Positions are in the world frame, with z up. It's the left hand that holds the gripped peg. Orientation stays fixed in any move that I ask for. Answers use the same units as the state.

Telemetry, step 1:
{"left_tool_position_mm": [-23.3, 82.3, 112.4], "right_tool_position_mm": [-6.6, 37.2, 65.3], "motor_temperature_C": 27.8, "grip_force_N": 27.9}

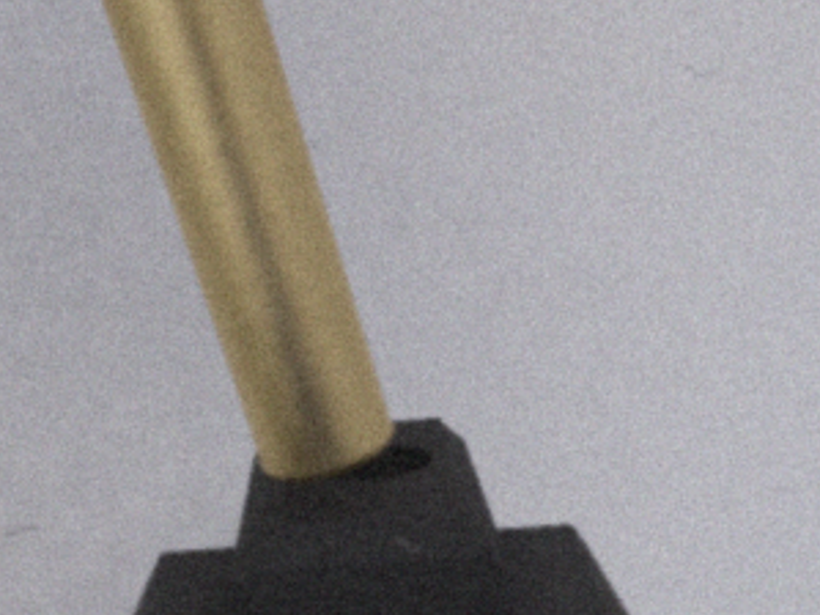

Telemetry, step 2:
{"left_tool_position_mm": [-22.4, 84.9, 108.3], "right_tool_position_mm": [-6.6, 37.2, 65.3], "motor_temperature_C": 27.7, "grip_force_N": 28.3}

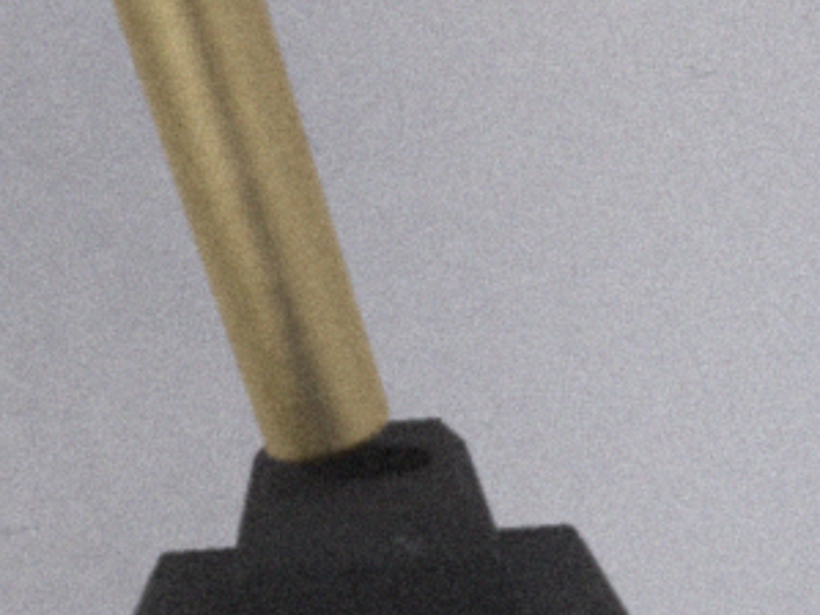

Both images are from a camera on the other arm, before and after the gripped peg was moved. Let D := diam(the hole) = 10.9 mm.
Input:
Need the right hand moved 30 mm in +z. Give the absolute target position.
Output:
[-6.6, 37.2, 95.3]
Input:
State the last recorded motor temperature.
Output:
27.7 C
